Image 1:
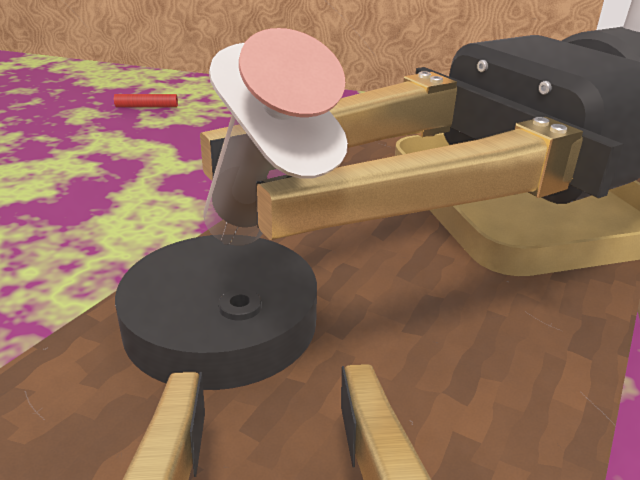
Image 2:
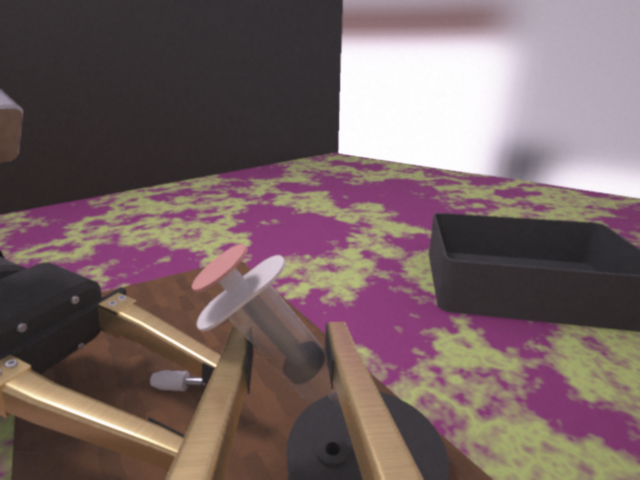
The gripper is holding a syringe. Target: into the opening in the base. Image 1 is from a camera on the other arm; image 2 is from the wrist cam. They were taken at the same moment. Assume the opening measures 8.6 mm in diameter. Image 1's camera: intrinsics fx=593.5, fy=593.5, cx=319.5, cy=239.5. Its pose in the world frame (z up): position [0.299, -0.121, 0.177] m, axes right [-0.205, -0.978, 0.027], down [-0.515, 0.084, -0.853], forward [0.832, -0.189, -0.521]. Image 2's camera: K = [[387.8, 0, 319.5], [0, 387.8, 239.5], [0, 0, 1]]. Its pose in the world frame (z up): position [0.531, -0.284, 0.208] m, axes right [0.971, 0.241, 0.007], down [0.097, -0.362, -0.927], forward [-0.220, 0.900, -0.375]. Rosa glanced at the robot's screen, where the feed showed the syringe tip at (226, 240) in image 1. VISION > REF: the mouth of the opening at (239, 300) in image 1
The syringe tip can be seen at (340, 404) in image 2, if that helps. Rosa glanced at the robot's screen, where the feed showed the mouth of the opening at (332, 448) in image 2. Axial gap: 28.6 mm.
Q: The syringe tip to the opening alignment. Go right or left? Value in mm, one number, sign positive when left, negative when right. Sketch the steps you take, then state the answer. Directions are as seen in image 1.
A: Tip at (226, 240), opening at (239, 300)
Gap along the axis ≈ 28.6 mm
Pushed straight in, it lands at (230, 297)
Its miss has a component of 9.7 px left
Scale that way ≈ 2.38 px/mm
Offset = 9.7 / 2.38 = 4.1 mm
Answer: -4.1
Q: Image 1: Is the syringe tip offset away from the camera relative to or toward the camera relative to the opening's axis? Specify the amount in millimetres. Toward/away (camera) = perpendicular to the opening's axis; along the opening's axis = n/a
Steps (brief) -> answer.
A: Image 1: tip at (226, 240), opening at (239, 300)
Image 2: tip at (340, 404), opening at (332, 448)
Let g be the gap along the axis, d the offset away from image 1's camera, and s the offset to the right in image 1
s ≈ -4.1 mm
In image 1 it looks 24.4 mm out along the axis: 0.8 g + 0.6 d + 0.01 s = 24.4
In image 2 it looks 3.6 mm across the axis (right is positive): 0.97 d - 0.24 s = 3.6
Solving: g = 28.5 mm, d = 2.7 mm
Answer: Away, 2.7 mm
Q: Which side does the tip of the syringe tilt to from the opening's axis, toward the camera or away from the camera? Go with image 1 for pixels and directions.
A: Away
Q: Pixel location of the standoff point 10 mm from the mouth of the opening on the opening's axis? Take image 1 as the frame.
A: (238, 281)
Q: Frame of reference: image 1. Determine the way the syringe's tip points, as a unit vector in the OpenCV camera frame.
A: [-0.31, 0.45, 0.84]
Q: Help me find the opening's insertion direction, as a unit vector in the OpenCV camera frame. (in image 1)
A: [-0.03, 0.85, 0.52]
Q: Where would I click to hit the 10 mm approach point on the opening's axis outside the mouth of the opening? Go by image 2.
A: (333, 435)
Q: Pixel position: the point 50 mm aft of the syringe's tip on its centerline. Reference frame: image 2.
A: (285, 341)
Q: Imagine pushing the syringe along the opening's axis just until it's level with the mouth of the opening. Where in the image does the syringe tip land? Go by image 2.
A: (339, 443)
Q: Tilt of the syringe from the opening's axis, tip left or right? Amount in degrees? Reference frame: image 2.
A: Right, 34°
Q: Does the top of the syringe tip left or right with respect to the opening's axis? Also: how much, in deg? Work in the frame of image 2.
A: Left, 34°
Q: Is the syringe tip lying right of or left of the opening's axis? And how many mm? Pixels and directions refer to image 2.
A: Right, 3.6 mm
